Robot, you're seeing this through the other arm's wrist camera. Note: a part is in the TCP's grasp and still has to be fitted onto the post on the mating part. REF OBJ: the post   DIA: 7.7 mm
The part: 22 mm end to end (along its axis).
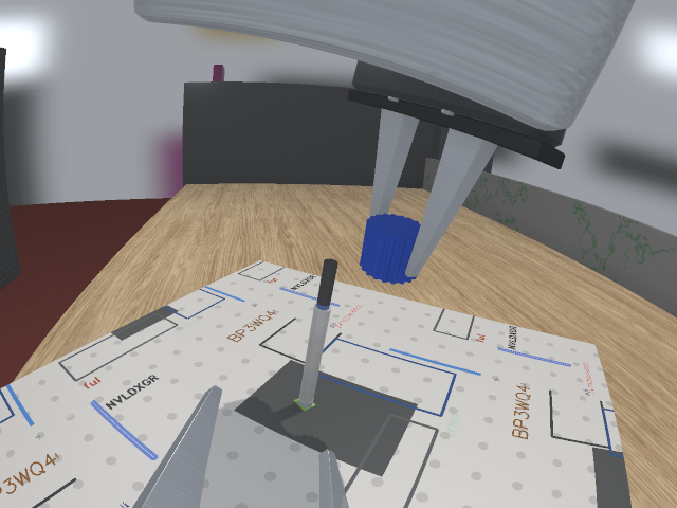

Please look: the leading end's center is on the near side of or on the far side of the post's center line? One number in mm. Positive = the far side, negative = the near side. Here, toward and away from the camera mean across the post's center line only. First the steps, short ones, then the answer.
Leading end at (389, 267), post at (331, 262)
Gap along the axis ≈ 11.7 mm
Pushed straight on, it lands at (383, 288)
Its miss has a component of 13.8 px to the near side
Scale that way ≈ 0.94 px/mm
Offset = 13.8 / 0.94 = 14.7 mm
=> -14.7
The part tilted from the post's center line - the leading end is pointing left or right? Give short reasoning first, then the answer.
Leading end at (389, 267)
20 mm back along its center line: (397, 229)
If it were straight, that would be at (399, 229)
The difference has a component of 2.0 px left
At about 2.18 px/mm, that's 2.0 / 2.18 = 0.9 mm
Its tail end leans asin(0.9 / 20) = 3° that way, so its leading end points right
=> Right
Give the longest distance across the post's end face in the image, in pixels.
14 px
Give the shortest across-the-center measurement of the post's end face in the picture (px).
7 px
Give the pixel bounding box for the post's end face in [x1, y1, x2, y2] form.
[323, 258, 338, 265]
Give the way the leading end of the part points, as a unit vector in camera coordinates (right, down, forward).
[-0.12, 0.87, 0.48]
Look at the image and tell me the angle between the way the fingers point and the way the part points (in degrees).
9°
